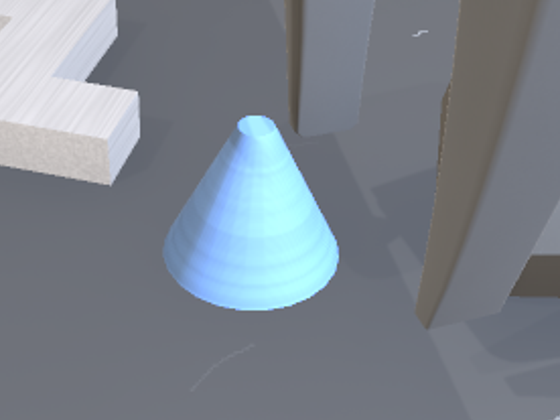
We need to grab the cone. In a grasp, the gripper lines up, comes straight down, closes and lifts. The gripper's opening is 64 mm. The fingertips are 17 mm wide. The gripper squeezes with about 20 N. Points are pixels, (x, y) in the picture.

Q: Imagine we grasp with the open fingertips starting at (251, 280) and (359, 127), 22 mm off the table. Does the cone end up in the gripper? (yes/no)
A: no
